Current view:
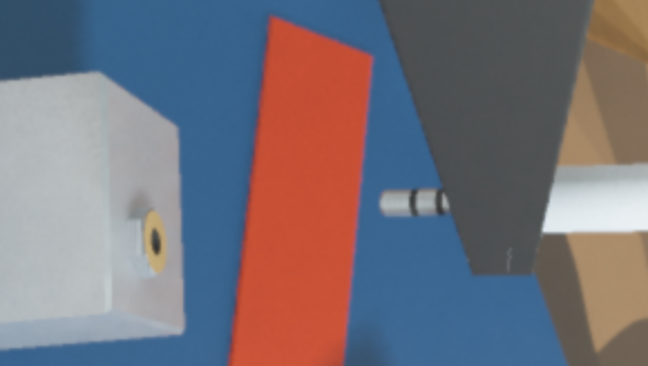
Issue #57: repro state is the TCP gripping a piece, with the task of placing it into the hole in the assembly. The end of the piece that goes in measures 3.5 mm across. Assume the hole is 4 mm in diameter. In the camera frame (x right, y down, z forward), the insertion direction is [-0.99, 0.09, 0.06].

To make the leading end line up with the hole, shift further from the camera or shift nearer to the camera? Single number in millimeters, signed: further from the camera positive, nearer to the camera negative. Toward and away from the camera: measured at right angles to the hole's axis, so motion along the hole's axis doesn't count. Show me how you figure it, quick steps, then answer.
Leading end at [382, 203], hole at [155, 241]
Gap along the axis ≈ 33.5 mm
Pushed straight in, it lands at [133, 225]
Its miss has a component of 20.0 px nearer to the camera
Scale that way ≈ 2.58 px/mm
Offset = 20.0 / 2.58 = 7.8 mm
Final answer: +7.8
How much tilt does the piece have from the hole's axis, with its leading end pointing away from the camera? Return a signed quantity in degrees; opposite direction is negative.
+9
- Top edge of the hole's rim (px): [154, 227]
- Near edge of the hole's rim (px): [150, 242]
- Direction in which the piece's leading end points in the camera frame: [-0.98, 0.02, 0.22]
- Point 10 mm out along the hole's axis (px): [226, 235]
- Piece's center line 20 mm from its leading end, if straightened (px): [533, 189]
